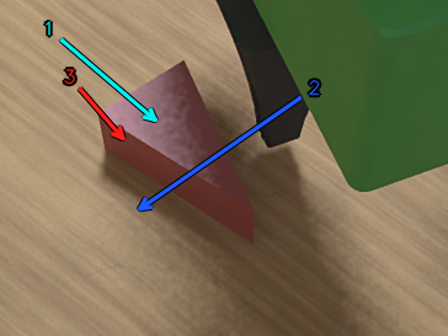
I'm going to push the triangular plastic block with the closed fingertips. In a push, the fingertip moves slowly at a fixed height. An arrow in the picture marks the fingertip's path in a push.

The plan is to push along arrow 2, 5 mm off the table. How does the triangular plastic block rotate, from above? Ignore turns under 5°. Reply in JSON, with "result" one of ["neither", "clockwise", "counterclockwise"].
{"result": "clockwise"}
